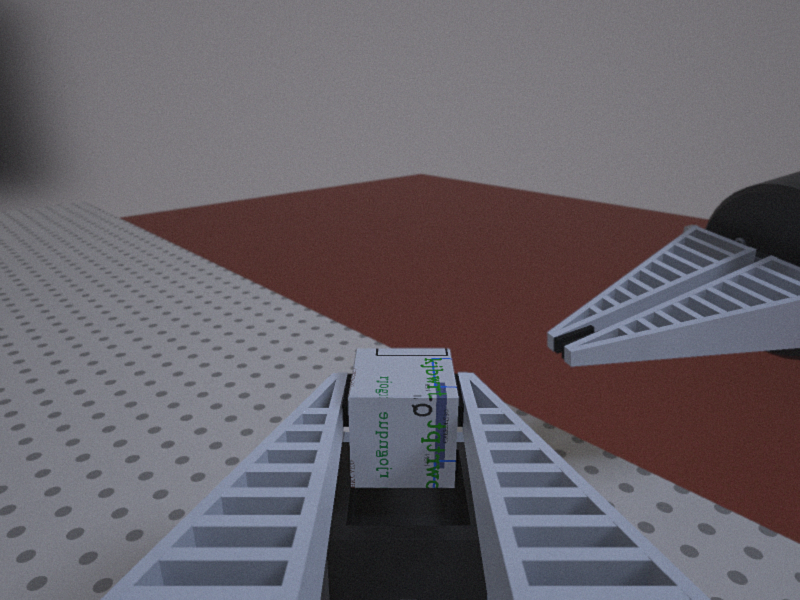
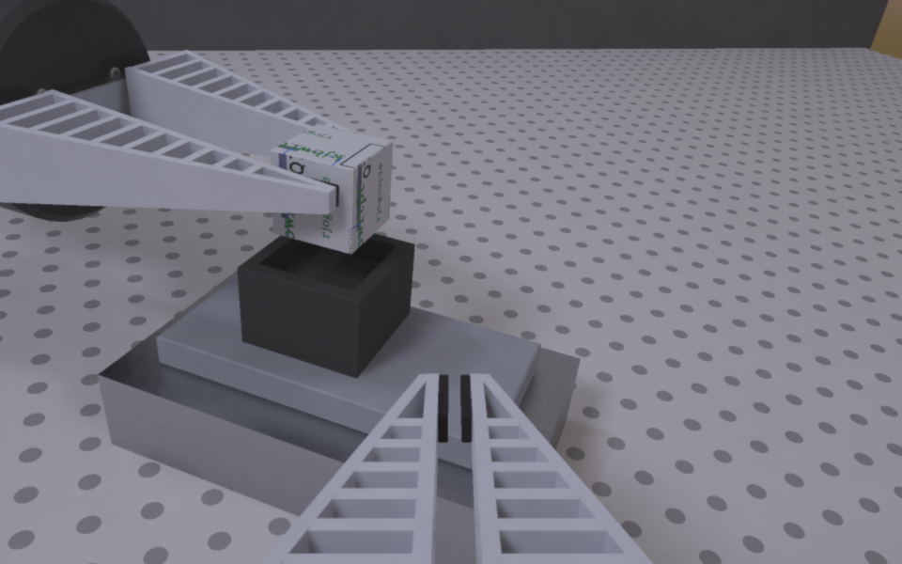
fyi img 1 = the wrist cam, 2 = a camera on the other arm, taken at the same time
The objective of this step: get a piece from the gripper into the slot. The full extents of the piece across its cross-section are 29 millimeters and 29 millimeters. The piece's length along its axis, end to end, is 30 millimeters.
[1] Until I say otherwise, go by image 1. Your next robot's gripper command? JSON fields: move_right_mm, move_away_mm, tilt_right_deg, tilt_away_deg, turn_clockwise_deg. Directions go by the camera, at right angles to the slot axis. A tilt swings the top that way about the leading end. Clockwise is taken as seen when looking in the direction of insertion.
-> {"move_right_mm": 1.6, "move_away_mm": -0.1, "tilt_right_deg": 0, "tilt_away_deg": 0, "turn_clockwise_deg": 0}
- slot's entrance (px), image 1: (407, 484)
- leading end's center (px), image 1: (402, 456)
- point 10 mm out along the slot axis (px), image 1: (407, 457)
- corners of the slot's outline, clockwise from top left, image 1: (355, 450), (458, 450), (470, 525), (345, 525)
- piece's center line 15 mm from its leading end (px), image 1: (402, 414)
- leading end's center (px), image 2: (333, 226)
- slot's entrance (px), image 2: (330, 254)
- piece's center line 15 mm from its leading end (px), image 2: (333, 186)
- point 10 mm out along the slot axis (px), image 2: (330, 229)
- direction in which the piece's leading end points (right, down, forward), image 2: [-0.09, 0.85, 0.52]
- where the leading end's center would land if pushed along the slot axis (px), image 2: (332, 252)
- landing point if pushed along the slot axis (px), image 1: (402, 484)
